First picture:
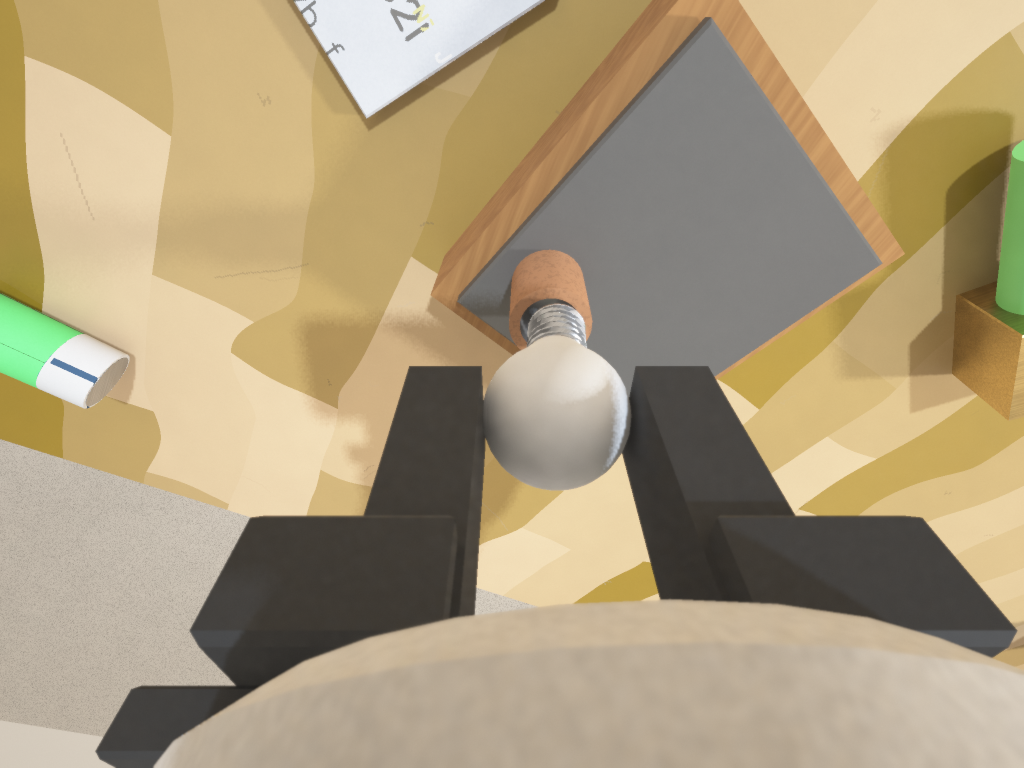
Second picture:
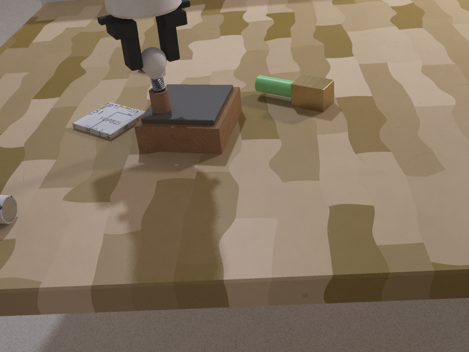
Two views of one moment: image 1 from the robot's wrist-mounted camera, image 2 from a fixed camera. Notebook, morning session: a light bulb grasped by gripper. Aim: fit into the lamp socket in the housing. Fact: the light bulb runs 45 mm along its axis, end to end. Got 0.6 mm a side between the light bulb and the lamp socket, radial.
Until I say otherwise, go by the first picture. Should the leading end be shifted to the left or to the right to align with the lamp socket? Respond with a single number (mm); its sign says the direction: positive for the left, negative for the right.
+1.5
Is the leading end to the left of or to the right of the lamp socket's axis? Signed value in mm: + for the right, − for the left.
+1.5
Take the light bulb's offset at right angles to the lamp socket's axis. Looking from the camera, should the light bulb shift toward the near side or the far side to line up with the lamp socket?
Far side
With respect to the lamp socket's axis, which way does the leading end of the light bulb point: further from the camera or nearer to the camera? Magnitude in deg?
Nearer, 1°
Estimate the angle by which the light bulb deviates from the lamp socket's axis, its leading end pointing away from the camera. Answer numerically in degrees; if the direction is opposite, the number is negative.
-1
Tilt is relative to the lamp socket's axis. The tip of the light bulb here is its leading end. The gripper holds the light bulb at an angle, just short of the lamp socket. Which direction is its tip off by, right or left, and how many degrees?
Right, 3 degrees
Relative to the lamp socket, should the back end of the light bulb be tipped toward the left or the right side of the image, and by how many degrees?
Toward the right side, 3 degrees
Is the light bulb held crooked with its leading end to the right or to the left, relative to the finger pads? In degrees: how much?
Right, 5°
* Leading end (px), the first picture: [556, 327]
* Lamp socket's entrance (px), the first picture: [550, 325]
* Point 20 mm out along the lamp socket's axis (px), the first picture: [553, 375]
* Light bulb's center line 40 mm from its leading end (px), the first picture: [555, 451]
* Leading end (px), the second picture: [158, 87]
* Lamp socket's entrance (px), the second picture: [158, 90]
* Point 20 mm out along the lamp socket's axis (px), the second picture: [155, 72]
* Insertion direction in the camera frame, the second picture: [0.09, 0.83, 0.54]
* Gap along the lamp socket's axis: 1.9 mm
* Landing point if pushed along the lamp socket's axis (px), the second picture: [159, 89]
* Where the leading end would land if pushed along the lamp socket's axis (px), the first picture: [556, 323]
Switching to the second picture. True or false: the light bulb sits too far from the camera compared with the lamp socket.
True
